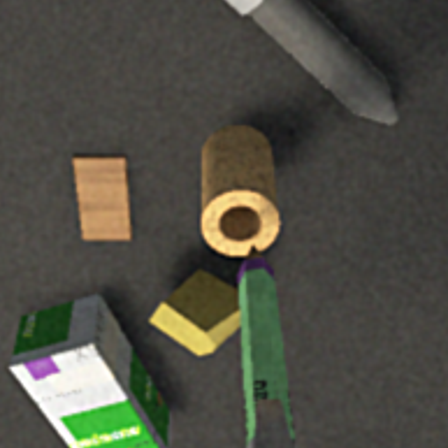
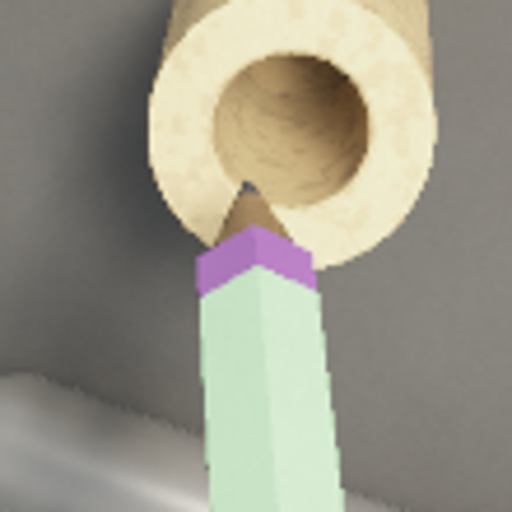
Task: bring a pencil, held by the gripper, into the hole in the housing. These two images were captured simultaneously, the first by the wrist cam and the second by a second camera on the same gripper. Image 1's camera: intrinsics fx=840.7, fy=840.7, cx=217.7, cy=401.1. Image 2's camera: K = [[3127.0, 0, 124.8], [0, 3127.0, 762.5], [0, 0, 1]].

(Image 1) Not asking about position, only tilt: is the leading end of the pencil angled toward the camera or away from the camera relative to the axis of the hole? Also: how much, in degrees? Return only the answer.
Away, 10.7°
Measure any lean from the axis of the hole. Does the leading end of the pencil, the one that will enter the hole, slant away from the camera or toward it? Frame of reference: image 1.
away
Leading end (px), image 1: (253, 246)
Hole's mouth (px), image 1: (240, 224)
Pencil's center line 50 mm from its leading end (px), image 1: (261, 331)
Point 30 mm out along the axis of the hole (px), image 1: (243, 284)
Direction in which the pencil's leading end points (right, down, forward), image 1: [-0.01, -0.60, 0.80]
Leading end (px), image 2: (247, 186)
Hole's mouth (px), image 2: (290, 132)
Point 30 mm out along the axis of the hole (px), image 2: (281, 237)
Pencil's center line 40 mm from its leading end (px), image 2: (268, 432)
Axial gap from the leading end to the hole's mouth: 11.4 mm
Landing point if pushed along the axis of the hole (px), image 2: (252, 148)
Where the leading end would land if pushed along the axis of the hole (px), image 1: (251, 224)
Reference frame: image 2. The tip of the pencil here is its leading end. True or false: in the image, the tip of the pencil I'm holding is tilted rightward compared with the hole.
False
